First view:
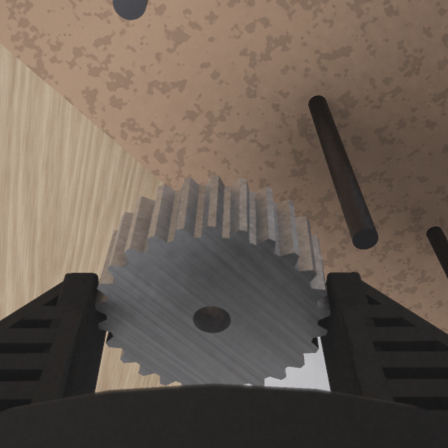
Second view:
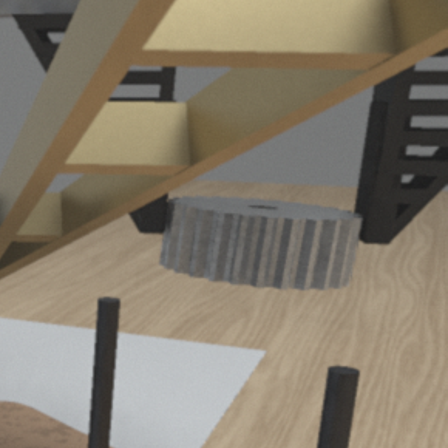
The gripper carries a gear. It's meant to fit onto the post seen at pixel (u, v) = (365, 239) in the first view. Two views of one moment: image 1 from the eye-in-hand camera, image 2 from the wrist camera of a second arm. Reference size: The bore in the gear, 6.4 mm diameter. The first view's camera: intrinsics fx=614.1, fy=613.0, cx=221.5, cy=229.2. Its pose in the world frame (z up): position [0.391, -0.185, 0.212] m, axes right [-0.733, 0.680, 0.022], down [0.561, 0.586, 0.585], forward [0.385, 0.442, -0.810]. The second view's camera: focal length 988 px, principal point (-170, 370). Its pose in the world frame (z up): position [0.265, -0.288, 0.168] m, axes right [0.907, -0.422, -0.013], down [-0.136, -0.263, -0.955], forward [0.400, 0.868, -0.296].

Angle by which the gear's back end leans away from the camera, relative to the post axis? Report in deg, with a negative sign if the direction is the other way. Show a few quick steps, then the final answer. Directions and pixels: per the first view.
If it were straight, the gear would be seen about 39° from end-on
It's seen about 41° from end-on
Its back end leans 41 - 39 = 2° further from the camera, so its leading end points nearer to the camera
Answer: 2
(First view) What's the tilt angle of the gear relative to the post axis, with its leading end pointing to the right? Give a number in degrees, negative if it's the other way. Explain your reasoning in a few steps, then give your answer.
Leading end at (215, 264)
10 mm back along its center line: (212, 302)
If it were straight, that would be at (215, 301)
The difference has a component of 3.2 px to the left
At about 5.73 px/mm, that's 3.2 / 5.73 = 0.6 mm
Its back end leans asin(0.6 / 10) = 3° that way, so its leading end points to the right
Answer: 3
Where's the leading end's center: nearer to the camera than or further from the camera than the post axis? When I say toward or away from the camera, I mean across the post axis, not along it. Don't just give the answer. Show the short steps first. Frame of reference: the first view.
The first view: leading end at (215, 264), post at (365, 239)
The second view: leading end at (251, 271), post at (109, 299)
Let g be the gap along the axis, d the offset away from the first view's camera, and s the offset to the right in the first view
s ≈ -29.1 mm
In the first view it looks -4.3 mm out along the axis: 0.63 g + 0.76 d + 0.14 s = -4.3
In the second view it looks 7.6 mm out along the axis: 0.98 g + 0.22 d - 0.04 s = 7.6
Solving: g = 8.2 mm, d = -7.1 mm
Answer: Nearer
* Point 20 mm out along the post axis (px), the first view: (390, 308)
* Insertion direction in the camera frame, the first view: [-0.02, -0.59, 0.81]
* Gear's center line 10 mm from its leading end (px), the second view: (259, 226)
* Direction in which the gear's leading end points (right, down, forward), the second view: [-0.05, 0.96, 0.29]
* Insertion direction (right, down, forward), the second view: [0.01, 0.96, 0.30]
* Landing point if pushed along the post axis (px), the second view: (247, 307)
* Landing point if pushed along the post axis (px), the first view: (214, 238)
